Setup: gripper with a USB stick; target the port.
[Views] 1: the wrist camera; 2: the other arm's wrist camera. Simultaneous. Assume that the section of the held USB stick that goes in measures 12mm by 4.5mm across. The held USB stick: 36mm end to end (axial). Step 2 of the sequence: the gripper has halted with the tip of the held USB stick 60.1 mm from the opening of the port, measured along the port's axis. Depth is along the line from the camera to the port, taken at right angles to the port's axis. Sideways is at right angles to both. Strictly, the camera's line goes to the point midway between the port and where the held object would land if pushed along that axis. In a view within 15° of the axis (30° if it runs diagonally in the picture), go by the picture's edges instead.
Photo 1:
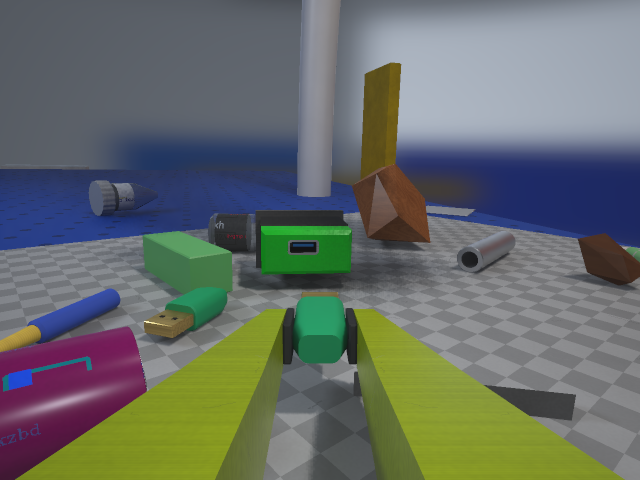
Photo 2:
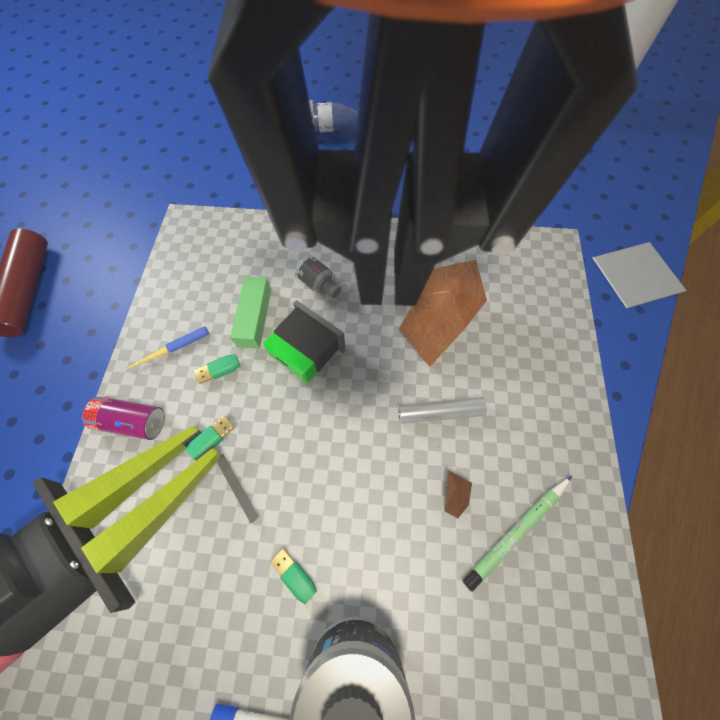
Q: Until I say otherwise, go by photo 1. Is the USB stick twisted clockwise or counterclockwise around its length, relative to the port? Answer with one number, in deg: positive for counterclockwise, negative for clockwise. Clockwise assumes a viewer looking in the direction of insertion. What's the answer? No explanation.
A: 1
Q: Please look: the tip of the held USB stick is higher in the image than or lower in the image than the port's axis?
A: Lower
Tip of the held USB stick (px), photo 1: (319, 298)
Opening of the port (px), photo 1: (303, 247)
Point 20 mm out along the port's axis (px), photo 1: (307, 258)
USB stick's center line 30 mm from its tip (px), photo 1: (319, 338)
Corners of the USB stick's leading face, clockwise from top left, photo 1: (301, 291), (338, 291), (337, 304), (302, 304)
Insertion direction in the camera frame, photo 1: [-0.13, -0.21, 0.97]
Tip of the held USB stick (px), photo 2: (230, 421)
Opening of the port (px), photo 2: (282, 361)
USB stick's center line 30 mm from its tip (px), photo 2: (197, 449)
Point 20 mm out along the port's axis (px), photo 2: (265, 380)
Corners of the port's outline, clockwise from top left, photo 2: (275, 356), (287, 365), (288, 367), (277, 358)
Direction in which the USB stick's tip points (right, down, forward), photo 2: [0.71, -0.65, 0.27]
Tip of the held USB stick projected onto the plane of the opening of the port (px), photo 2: (282, 363)
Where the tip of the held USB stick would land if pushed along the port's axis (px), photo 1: (303, 254)
